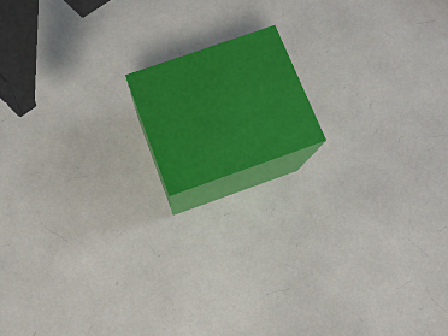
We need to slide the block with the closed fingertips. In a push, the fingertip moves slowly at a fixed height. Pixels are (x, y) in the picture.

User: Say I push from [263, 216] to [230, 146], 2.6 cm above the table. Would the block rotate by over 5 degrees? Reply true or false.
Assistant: false
